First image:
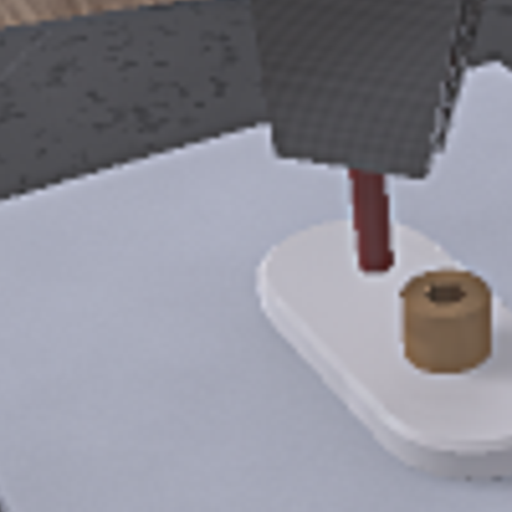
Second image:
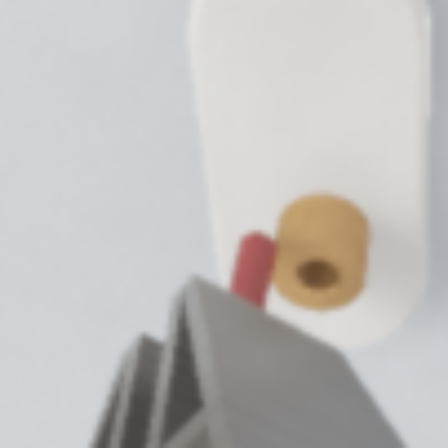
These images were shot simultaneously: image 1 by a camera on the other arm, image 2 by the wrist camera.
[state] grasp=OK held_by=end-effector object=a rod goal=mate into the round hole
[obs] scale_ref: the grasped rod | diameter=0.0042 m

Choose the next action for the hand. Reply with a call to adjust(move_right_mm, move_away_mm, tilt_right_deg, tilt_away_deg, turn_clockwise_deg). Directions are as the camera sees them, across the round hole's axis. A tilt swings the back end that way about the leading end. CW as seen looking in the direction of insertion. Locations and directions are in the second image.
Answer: adjust(6.6, 5.1, 1, 2, 0)
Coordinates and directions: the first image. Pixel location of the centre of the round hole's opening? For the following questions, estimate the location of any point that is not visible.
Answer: [445, 292]
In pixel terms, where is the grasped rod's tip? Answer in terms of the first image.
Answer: [376, 267]
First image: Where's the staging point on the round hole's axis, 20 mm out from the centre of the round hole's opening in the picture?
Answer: [440, 137]
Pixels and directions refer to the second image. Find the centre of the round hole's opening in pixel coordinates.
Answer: [317, 276]
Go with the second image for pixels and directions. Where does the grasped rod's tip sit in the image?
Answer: [258, 245]
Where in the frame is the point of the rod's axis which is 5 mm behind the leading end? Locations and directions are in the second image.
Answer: [251, 276]
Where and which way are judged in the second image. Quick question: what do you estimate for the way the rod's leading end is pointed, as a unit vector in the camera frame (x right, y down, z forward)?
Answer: [0.18, -0.63, 0.75]
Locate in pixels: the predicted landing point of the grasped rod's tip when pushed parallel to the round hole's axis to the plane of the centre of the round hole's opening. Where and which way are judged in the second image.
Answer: [260, 232]
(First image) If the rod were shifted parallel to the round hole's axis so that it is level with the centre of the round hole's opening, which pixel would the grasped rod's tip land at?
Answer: [377, 283]
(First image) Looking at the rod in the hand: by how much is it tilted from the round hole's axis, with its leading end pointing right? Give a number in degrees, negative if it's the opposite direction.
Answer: 2
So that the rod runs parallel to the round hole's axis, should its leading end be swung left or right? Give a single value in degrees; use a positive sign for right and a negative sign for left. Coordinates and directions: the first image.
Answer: -2
